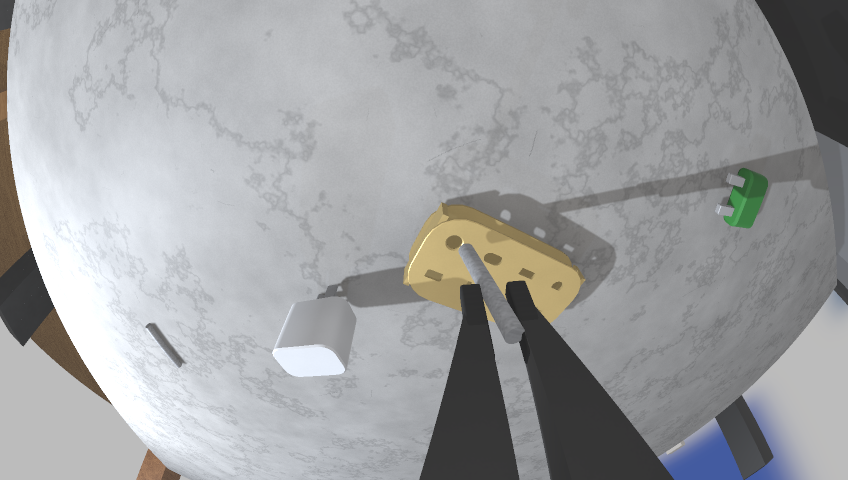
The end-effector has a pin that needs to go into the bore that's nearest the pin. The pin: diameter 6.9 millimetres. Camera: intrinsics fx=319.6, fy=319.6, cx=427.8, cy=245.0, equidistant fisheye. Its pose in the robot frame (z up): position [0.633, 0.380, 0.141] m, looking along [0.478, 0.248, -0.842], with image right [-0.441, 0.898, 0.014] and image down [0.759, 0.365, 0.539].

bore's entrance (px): [454, 242]
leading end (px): [465, 250]
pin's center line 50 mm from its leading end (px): [507, 322]
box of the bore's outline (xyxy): [446, 236, 462, 249]
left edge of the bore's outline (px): [446, 244]
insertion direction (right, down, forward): [-0.01, -0.54, 0.84]
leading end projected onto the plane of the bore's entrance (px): [464, 242]
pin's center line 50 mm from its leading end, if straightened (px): [482, 334]
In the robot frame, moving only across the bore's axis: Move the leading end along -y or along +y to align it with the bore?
-y
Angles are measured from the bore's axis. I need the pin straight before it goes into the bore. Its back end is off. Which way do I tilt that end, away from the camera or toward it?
Away from the camera.
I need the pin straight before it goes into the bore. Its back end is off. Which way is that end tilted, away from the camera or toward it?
Toward the camera.
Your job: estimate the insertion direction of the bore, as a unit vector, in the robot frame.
[0.00, 0.00, -1.00]
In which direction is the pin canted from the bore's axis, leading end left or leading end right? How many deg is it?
left, 10°
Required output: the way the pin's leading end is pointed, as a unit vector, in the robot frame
[0.15, -0.11, -0.98]
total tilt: 11°
